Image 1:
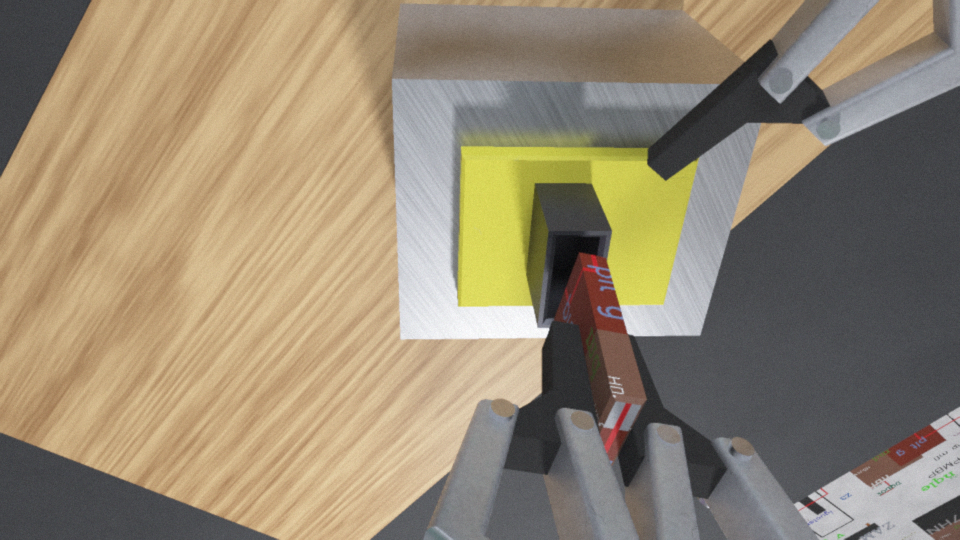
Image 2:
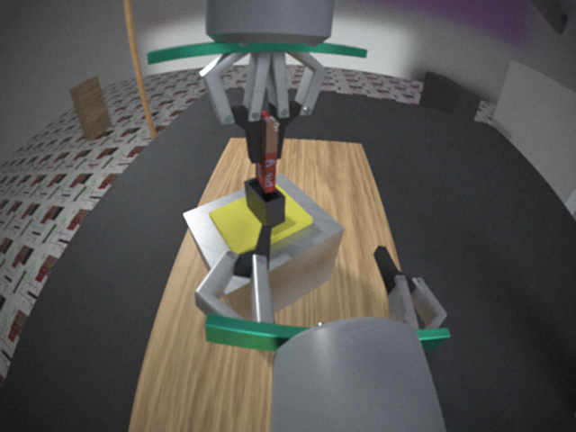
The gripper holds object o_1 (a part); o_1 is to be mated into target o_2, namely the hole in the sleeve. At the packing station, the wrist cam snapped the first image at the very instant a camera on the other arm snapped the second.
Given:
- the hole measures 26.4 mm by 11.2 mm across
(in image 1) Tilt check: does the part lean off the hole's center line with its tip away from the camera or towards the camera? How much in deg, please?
away, 1°

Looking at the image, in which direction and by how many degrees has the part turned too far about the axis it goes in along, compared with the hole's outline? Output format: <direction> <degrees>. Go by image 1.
clockwise 11

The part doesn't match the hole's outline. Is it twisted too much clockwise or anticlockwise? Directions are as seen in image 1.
clockwise

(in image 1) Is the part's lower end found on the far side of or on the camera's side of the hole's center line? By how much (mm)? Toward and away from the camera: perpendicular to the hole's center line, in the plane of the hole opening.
camera's side, 1.9 mm

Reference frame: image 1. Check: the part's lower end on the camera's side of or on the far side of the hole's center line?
camera's side

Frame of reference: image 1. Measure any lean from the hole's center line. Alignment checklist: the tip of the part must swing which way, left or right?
left

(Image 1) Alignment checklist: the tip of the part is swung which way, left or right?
right
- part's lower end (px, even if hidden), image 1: [578, 288]
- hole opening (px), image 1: [573, 281]
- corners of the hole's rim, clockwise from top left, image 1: [557, 239], [601, 239], [587, 321], [547, 321]
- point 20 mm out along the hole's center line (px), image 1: [588, 330]
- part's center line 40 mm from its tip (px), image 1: [602, 403]
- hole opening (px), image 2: [263, 188]
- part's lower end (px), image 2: [264, 183]
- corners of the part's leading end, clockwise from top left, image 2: [256, 176], [263, 175], [273, 191], [266, 192]
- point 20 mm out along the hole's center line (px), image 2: [262, 165]
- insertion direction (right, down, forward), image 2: [-0.01, 0.70, 0.71]
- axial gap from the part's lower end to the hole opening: 5.8 mm
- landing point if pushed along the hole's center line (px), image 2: [265, 190]
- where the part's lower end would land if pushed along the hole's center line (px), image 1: [574, 275]
